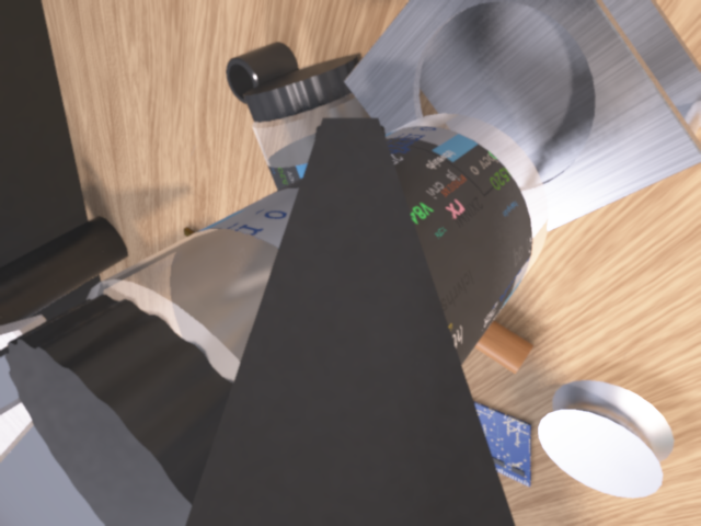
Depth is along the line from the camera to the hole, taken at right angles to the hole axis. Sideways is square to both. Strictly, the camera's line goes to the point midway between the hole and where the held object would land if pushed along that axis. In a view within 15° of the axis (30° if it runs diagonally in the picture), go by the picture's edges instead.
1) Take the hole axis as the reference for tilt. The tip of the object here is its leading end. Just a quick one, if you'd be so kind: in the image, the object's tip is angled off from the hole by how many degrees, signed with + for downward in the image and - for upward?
+2°

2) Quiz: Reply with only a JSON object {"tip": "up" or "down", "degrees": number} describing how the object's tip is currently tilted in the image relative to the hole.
{"tip": "down", "degrees": 2}

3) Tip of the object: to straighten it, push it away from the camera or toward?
Toward

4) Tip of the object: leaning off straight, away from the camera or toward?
Away

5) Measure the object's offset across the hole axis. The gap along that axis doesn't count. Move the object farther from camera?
No

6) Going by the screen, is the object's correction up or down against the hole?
The correction is up on the screen.

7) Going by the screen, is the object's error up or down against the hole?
The error is down on the screen.
